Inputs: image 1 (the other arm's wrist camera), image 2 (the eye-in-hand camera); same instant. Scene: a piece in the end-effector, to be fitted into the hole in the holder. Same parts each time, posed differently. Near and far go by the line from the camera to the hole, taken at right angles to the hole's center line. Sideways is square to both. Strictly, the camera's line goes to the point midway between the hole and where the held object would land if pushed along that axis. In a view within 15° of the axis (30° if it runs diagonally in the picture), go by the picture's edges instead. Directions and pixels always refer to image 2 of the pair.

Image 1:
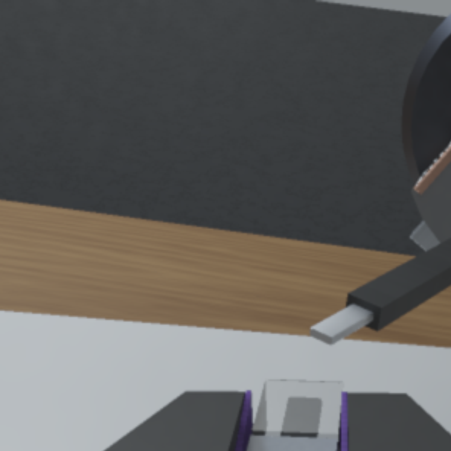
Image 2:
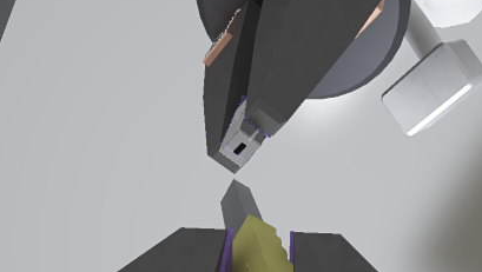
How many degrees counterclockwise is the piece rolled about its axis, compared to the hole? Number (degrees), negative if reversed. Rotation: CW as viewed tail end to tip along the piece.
7

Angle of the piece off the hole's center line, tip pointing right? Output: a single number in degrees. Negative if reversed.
-7

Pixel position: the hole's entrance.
(239, 148)

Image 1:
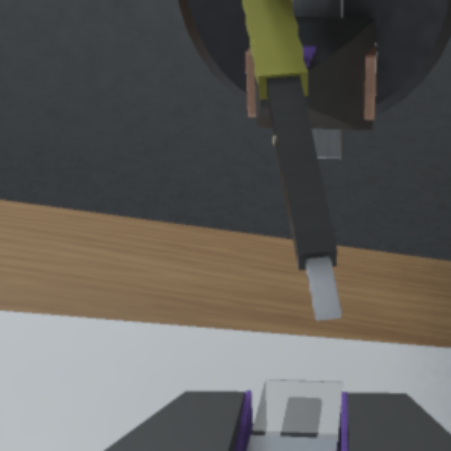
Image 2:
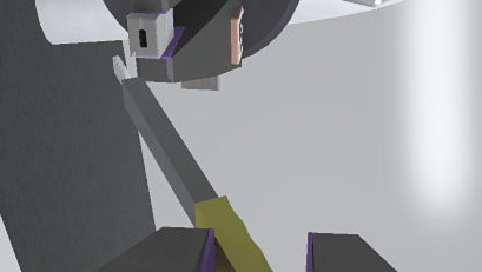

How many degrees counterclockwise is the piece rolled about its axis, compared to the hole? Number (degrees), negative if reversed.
0

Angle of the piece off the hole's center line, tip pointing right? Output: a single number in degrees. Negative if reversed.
-28

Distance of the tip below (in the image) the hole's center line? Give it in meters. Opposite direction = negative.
-0.001

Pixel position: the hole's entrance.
(143, 38)

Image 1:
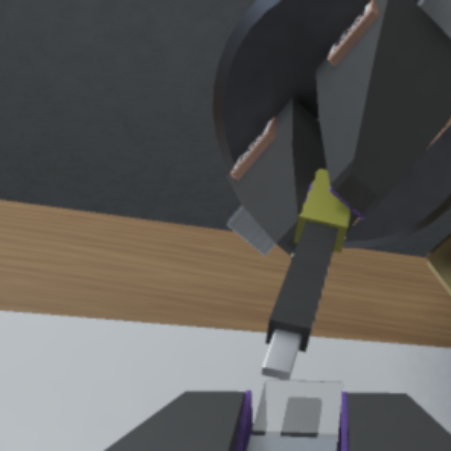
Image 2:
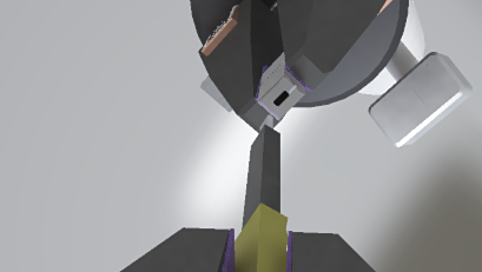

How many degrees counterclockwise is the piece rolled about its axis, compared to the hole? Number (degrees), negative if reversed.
11

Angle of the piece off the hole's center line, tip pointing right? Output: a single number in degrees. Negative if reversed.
-2

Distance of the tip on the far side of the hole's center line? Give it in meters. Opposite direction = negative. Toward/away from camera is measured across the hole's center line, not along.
0.004

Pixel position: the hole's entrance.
(281, 98)

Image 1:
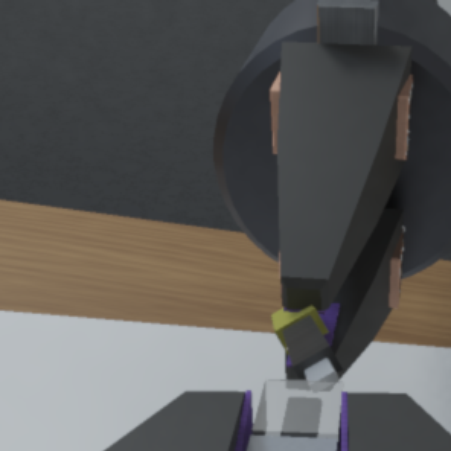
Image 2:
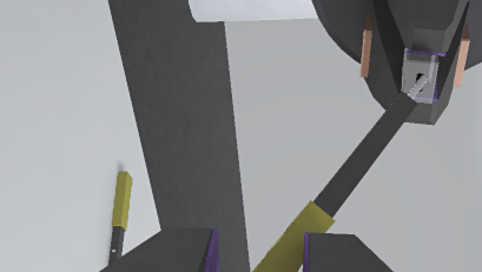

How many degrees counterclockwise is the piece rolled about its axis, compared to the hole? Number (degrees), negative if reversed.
-30

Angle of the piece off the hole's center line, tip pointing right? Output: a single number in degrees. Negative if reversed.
21

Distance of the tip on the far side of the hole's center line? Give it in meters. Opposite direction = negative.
-0.002

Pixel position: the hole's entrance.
(419, 82)

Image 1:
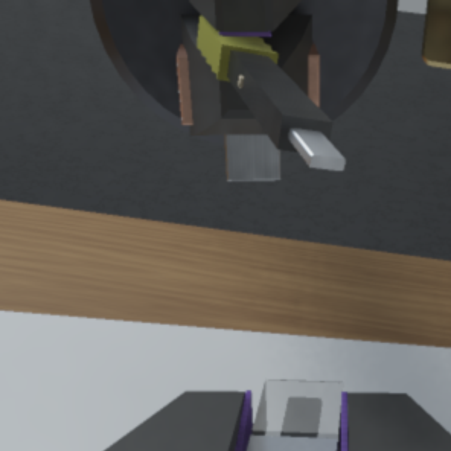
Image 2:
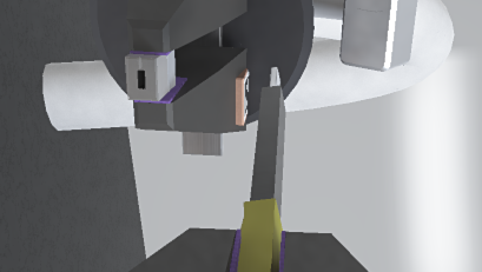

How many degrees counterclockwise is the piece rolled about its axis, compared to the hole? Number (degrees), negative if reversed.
11

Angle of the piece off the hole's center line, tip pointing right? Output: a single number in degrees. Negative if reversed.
0

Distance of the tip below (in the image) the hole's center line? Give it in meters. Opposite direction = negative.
-0.001

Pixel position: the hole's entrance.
(141, 79)

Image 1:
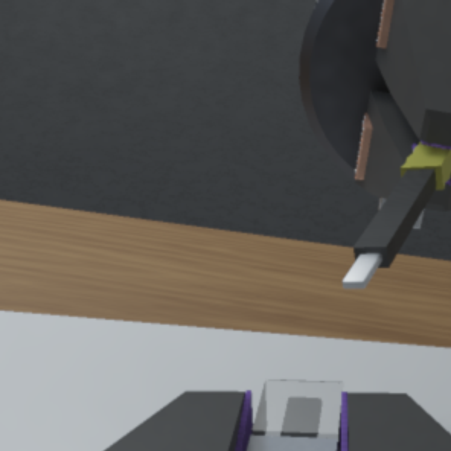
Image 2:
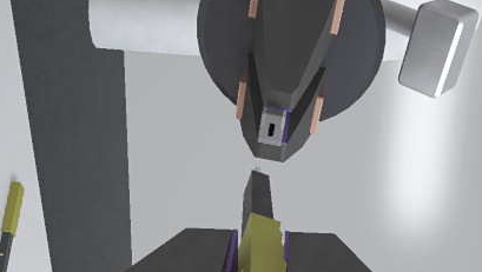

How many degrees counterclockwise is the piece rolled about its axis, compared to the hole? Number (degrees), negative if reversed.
-9

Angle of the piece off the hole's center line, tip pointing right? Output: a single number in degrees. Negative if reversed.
-3

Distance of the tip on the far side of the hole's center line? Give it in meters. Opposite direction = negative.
-0.005

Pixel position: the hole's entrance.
(271, 129)
